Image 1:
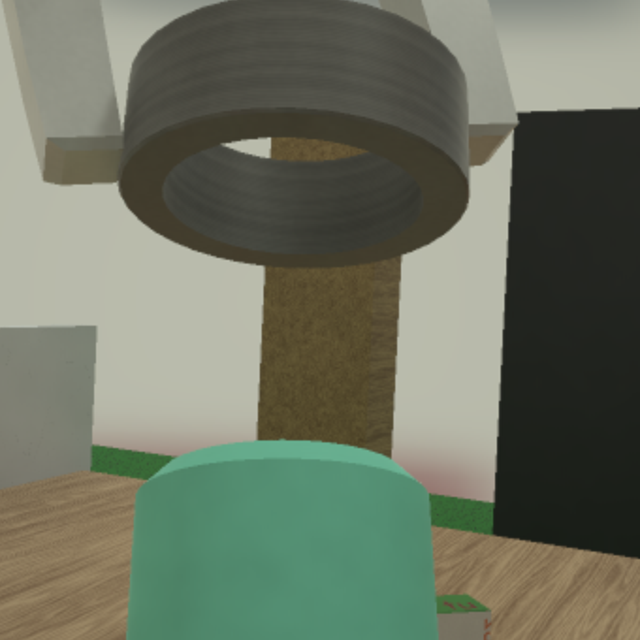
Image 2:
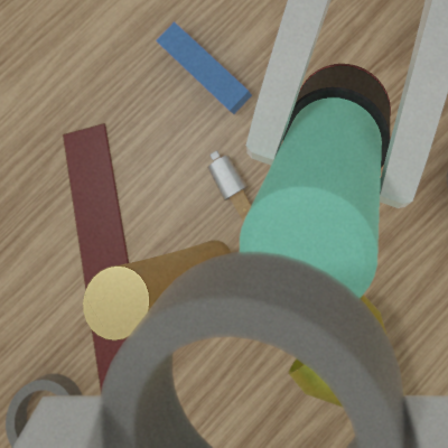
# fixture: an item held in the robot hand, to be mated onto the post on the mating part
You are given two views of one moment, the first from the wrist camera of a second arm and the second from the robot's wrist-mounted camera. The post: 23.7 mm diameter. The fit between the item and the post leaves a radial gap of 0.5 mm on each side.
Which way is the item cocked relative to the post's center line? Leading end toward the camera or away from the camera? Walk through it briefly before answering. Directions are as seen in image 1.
Leading end at [292, 203]
10 mm back along its center line: [297, 111]
If it were straight, that would be at [292, 116]
The difference has a component of 5.7 px toward the camera
At about 6.13 px/mm, that's 5.7 / 6.13 = 0.9 mm
Its back end leans asin(0.9 / 10) = 5° that way, so its leading end points away from the camera
So: away
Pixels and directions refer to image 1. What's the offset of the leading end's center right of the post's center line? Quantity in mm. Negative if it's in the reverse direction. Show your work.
Leading end at [292, 203], post at [282, 477]
Gap along the axis ≈ 26.8 mm
Pushed straight on, it lands at [294, 480]
Its miss has a component of 11.7 px right
Scale that way ≈ 12.11 px/mm
Offset = 11.7 / 12.11 = 1.0 mm
So: 1.0
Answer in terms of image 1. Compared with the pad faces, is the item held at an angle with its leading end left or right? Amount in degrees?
left, 13°
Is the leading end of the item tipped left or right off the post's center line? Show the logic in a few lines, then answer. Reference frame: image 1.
Leading end at [292, 203]
10 mm back along its center line: [297, 111]
If it were straight, that would be at [292, 116]
The difference has a component of 4.9 px right
At about 10.13 px/mm, that's 4.9 / 10.13 = 0.5 mm
Its back end leans asin(0.5 / 10) = 3° that way, so its leading end points left
So: left
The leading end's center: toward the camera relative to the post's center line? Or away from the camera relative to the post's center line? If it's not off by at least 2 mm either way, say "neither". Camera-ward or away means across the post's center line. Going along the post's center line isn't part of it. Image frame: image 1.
neither
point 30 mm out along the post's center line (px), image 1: [282, 169]
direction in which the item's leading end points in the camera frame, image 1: [-0.05, 0.94, -0.35]
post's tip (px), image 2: [305, 258]
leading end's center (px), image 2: [265, 380]
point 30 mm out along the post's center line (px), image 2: [270, 396]
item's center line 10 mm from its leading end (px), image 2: [245, 440]
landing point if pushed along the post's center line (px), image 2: [298, 261]
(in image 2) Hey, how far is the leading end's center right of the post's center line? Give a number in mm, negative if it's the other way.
-1.0
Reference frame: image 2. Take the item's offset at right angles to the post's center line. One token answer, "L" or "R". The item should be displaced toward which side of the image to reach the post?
R
